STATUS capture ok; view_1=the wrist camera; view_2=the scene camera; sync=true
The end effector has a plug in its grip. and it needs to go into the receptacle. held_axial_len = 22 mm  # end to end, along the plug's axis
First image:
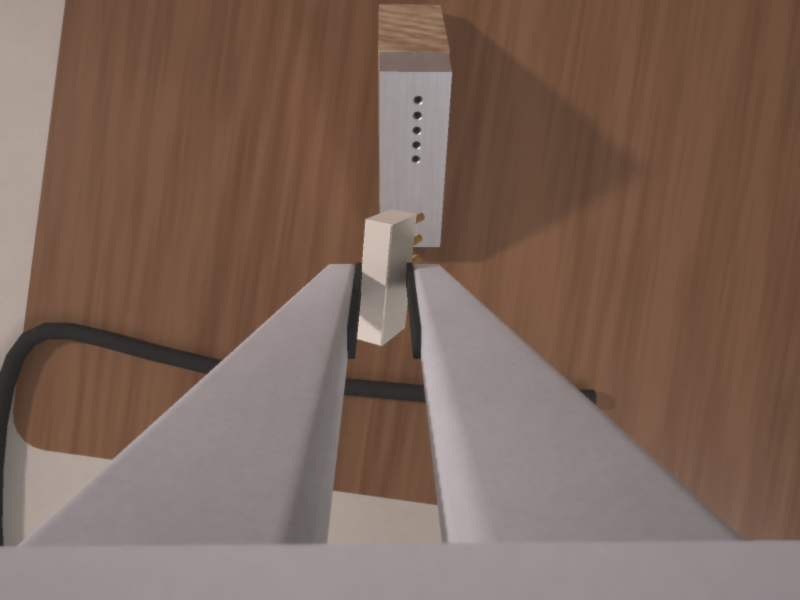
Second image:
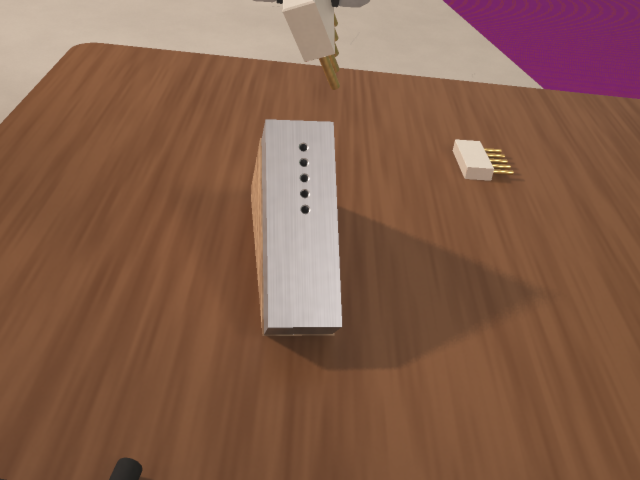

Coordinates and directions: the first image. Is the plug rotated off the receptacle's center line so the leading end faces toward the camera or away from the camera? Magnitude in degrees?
Away, 25°
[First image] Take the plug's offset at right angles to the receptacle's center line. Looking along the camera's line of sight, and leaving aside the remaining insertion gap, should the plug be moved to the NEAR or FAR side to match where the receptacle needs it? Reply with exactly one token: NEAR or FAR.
FAR
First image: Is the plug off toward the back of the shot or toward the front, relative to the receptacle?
Toward the front
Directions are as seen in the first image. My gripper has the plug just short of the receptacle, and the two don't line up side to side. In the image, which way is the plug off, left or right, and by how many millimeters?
Left, 3 mm
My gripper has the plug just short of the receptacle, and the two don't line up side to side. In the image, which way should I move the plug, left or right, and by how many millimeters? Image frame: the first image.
Right, 3 mm
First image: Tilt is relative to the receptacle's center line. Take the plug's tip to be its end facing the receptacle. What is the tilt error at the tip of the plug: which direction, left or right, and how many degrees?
Right, 24°
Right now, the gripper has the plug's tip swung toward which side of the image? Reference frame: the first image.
Right
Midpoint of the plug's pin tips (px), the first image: (416, 258)
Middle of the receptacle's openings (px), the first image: (416, 130)
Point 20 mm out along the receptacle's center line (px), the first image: (419, 163)
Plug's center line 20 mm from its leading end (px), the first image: (378, 281)
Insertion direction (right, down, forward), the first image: [-0.01, -0.66, 0.75]
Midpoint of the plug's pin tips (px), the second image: (334, 54)
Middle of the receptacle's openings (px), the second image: (304, 177)
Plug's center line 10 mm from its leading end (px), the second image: (319, 16)
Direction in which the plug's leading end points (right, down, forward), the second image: [0.32, 0.56, 0.76]
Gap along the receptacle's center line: 68 mm
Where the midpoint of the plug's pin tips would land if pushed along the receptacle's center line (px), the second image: (294, 170)
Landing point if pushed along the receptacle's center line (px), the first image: (407, 123)
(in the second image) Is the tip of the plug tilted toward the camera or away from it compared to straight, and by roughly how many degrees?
Toward the camera, 12°
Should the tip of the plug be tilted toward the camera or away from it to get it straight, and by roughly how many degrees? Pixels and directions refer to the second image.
Away from the camera, 12°
